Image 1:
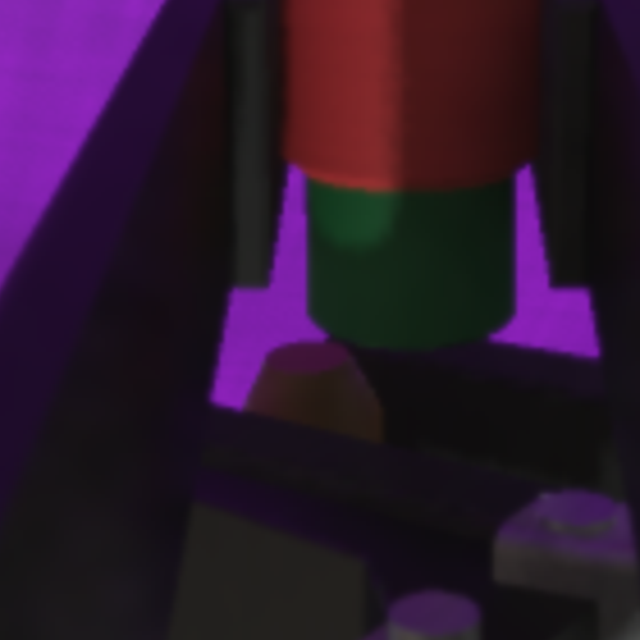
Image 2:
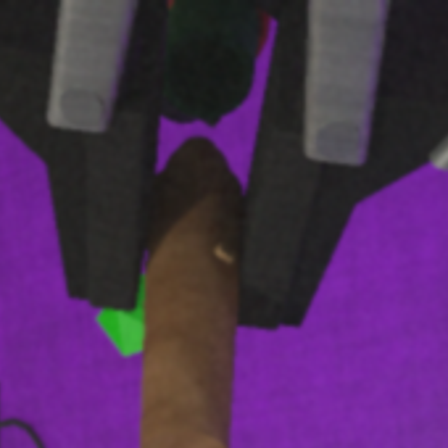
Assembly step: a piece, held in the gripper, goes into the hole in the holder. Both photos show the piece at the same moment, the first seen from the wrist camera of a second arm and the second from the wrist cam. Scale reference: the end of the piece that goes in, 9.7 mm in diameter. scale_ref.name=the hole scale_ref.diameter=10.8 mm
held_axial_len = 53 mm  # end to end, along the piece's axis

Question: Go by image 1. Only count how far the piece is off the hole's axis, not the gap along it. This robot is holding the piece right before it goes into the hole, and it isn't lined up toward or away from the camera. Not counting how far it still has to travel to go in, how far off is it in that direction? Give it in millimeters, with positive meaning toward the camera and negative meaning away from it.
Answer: -5.0 mm

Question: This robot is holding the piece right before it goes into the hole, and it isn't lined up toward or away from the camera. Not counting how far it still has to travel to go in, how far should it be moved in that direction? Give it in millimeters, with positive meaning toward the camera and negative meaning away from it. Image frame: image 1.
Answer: +5.0 mm

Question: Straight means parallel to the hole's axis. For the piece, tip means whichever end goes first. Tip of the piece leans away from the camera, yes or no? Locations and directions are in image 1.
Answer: No

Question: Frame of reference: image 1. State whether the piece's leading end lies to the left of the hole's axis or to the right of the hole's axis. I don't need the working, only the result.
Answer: Left

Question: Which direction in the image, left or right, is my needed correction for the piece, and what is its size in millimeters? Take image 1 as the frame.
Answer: Right, 7.0 mm
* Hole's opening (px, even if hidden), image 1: (411, 316)
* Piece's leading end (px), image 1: (306, 356)
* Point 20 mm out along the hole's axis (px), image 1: (412, 600)
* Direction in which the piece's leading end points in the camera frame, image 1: [-0.04, -0.97, -0.24]
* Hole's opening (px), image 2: (206, 77)
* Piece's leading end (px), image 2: (197, 152)
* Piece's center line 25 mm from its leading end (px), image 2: (192, 282)
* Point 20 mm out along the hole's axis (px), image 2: (192, 178)
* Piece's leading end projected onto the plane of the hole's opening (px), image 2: (200, 131)
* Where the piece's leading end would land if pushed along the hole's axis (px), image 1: (305, 294)
